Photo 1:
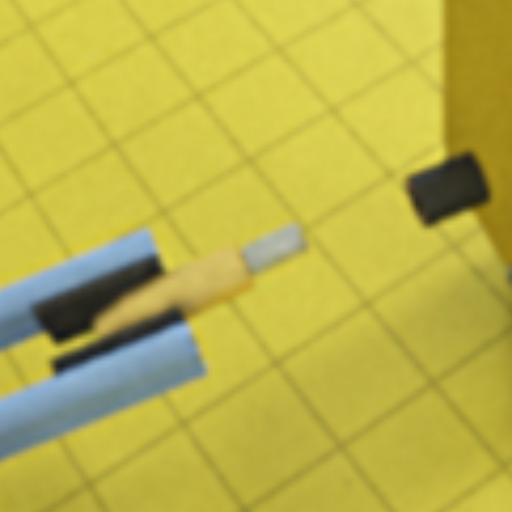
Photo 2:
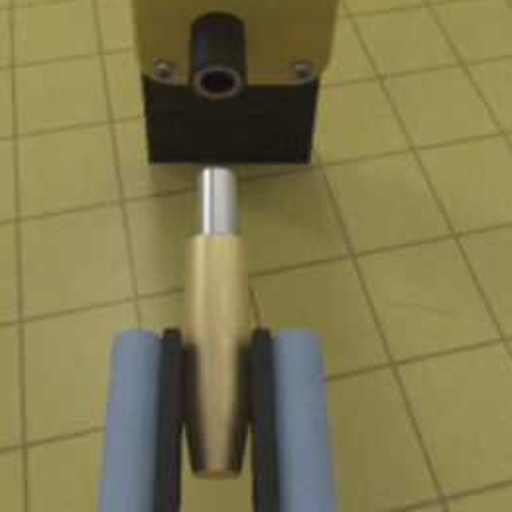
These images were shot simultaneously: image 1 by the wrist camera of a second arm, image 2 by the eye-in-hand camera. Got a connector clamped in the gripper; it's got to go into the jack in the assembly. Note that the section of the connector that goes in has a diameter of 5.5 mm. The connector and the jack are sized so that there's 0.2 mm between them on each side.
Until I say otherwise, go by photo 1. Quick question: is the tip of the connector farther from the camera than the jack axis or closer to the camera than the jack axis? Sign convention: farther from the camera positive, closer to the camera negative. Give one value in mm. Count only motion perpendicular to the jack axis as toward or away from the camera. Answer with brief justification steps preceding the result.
Photo 1: tip at x=303, y=235, jack at x=415, y=202
Photo 2: tip at x=216, y=172, jack at x=217, y=82
Let g be the gap along the axis, d the offset away from photo 1's camera, and s the offset downward in photo 1
s ≈ -1.9 mm
In photo 1 it looks 19.4 mm out along the axis: 0.98 g + 0.21 d = 19.4
In photo 2 it looks -0.1 mm across the axis (right is positive): -0.51 d + 0.86 s = -0.1
Solving: g = 20.4 mm, d = -3.0 mm
Answer: -3.0
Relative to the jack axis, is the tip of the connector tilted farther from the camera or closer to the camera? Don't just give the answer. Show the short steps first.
If it were straight, the connector would be seen about 83° from end-on
It's seen about 90° from end-on
Its back end leans 90 - 83 = 7° farther from the camera, so its tip points closer to the camera
Answer: closer
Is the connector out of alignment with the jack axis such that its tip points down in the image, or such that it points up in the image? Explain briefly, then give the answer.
Tip at x=303, y=235
30 mm back along its center line: x=143, y=313
If it were straight, that would be at x=136, y=302
The difference has a component of 12.9 px down in the image
At about 6.04 px/mm, that's 12.9 / 6.04 = 2.1 mm
Its back end leans asin(2.1 / 30) = 4° that way, so its tip points up in the image
Answer: up
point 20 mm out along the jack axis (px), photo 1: x=308, y=245
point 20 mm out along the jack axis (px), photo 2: x=217, y=184
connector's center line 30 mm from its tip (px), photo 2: x=216, y=398
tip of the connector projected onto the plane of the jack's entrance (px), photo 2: x=216, y=68
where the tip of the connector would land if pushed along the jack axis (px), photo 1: x=414, y=190
